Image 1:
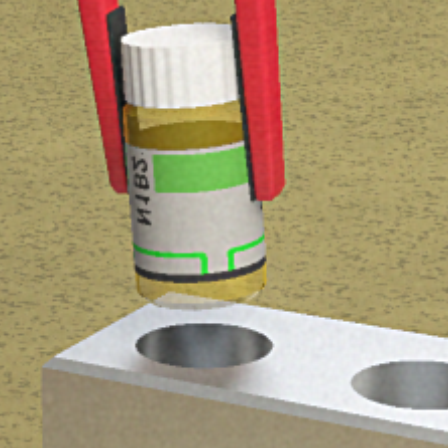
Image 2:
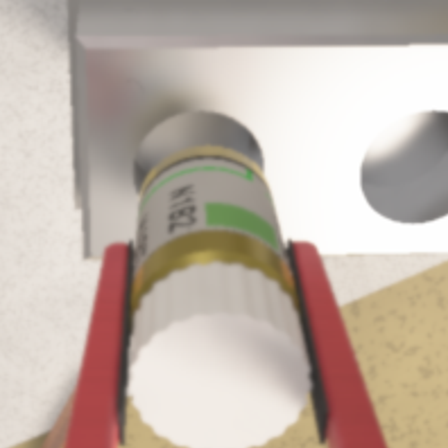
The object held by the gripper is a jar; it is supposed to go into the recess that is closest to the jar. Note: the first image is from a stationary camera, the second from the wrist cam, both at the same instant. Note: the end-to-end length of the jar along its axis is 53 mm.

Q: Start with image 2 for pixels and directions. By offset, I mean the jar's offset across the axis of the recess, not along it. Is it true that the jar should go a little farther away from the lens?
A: No
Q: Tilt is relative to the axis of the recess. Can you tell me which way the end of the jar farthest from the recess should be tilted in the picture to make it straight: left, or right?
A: Right
